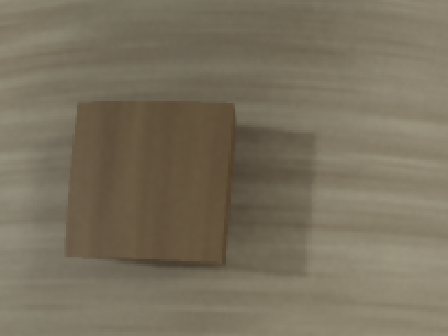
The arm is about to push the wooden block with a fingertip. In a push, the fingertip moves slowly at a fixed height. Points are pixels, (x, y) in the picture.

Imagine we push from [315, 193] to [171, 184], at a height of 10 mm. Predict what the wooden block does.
It slides along with almost no turn.
